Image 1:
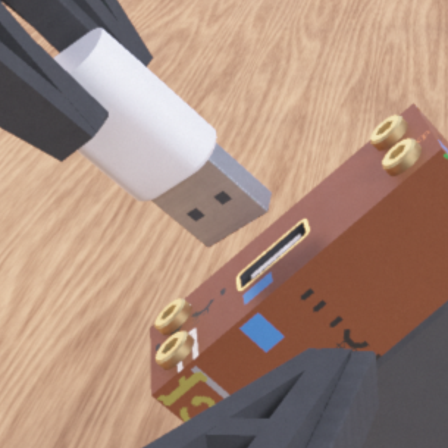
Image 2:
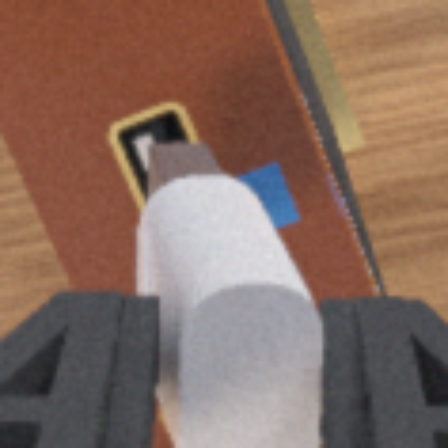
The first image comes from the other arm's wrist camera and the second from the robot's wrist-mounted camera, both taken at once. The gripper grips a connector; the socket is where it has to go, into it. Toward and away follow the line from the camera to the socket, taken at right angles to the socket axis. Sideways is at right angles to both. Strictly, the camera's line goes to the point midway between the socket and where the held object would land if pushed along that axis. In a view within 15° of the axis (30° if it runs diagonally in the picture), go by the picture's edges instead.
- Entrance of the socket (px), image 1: [272, 254]
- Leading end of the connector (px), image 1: [240, 220]
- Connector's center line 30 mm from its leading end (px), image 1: [76, 79]
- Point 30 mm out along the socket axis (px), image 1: [119, 107]
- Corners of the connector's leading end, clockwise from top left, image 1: [213, 229], [273, 192], [269, 212], [208, 249]
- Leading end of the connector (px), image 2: [176, 216]
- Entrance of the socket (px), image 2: [174, 189]
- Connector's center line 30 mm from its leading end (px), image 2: [244, 377]
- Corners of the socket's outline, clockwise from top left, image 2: [114, 131], [175, 107], [234, 245], [174, 268]
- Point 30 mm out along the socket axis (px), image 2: [186, 345]
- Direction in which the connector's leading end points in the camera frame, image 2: [-0.16, -0.36, 0.92]
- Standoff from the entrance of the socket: 7.1 mm
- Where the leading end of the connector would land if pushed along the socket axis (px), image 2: [174, 184]
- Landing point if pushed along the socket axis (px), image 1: [274, 253]
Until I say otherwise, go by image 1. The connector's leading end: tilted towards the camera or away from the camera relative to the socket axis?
Away
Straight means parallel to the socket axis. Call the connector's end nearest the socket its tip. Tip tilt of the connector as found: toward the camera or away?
As found, the tip is tilted 6° away from the camera.
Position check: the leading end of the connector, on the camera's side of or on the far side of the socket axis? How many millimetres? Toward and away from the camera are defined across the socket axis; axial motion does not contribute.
Camera's side, 0.2 mm
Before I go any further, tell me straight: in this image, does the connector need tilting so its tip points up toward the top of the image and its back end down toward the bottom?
No
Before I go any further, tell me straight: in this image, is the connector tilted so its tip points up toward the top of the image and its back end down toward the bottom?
Yes
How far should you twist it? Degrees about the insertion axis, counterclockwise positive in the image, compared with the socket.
+22
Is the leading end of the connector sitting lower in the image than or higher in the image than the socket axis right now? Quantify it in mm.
Higher, 0.3 mm
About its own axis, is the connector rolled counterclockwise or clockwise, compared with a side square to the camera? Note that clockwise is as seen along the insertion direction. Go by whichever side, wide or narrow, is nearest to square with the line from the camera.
Clockwise
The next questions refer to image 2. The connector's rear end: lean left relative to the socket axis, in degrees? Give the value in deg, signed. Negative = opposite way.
-7
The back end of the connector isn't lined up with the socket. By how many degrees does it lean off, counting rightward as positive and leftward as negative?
+7°
